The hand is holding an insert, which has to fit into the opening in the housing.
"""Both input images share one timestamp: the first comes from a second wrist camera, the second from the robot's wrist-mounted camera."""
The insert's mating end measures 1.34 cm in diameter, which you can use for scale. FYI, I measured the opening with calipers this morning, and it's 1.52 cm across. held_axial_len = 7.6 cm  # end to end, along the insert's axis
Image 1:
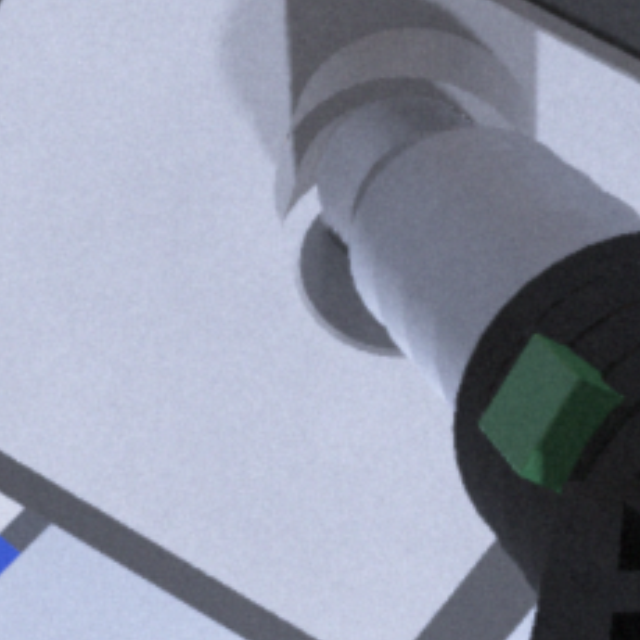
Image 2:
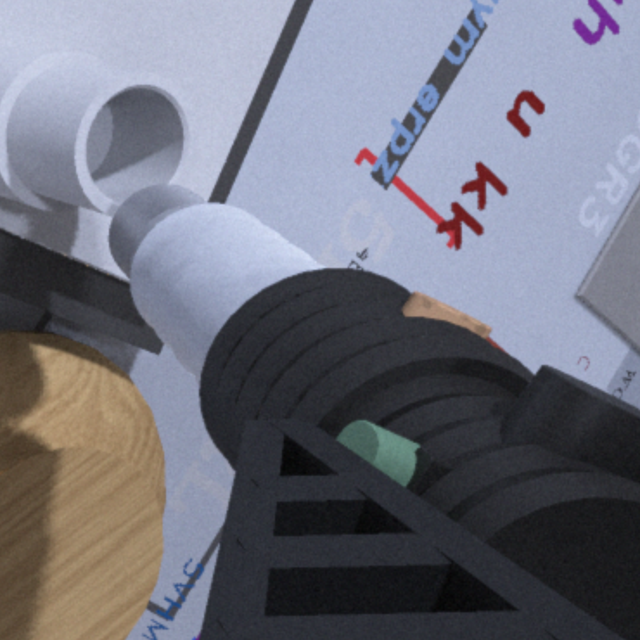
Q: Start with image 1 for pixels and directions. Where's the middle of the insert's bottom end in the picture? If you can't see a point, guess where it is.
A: [399, 174]
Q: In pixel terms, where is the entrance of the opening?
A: [392, 270]
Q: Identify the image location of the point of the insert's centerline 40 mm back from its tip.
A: [616, 381]
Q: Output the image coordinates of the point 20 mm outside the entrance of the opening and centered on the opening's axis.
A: [375, 379]
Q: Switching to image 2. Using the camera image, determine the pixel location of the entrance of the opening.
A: [138, 146]
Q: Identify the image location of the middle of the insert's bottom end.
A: [159, 232]
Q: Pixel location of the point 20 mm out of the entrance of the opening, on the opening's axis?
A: [250, 169]
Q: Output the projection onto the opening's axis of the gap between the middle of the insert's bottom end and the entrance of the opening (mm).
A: 4.8 mm
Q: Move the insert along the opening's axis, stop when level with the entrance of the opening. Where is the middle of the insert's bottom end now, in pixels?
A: [135, 225]
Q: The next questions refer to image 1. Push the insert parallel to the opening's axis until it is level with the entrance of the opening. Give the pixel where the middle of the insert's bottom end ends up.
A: [402, 153]
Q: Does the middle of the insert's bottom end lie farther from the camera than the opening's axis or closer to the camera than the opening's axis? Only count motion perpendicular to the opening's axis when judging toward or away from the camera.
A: Closer
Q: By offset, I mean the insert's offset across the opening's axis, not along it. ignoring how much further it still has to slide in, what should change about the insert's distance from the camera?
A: make it farther
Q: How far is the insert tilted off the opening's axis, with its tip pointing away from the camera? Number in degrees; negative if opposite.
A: 5.8
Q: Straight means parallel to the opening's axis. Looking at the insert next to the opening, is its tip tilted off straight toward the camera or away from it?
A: Its tip is tilted off away from the camera.
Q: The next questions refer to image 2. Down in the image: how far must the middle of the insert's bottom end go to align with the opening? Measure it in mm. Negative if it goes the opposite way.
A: -10.0
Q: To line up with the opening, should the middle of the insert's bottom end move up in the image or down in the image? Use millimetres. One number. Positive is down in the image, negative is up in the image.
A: -10.0
